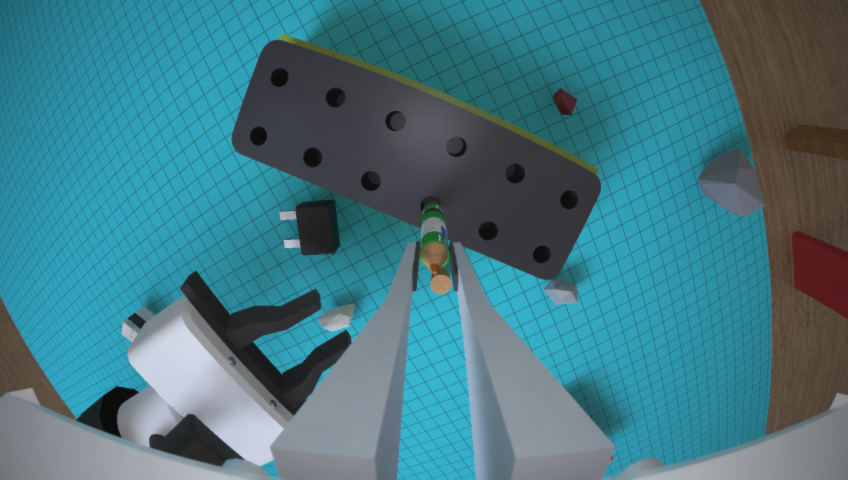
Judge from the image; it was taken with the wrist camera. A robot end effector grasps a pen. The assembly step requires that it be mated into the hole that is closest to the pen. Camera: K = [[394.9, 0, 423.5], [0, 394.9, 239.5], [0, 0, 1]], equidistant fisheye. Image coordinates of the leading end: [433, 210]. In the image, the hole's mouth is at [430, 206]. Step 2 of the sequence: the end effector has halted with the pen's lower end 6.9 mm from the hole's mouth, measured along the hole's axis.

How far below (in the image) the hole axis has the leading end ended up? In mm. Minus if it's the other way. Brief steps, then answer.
Leading end at [433, 210], hole at [430, 206]
Gap along the axis ≈ 6.9 mm
Pushed straight in, it lands at [433, 207]
Its miss has a component of 1.9 px toward the bottom of the picture
Scale that way ≈ 1.79 px/mm
Offset = 1.9 / 1.79 = 1.1 mm
Answer: +1.1
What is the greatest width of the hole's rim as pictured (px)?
20
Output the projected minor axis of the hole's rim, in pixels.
20
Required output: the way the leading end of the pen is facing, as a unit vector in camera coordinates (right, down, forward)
[0.02, -0.28, 0.96]
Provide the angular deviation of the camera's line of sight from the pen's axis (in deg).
12
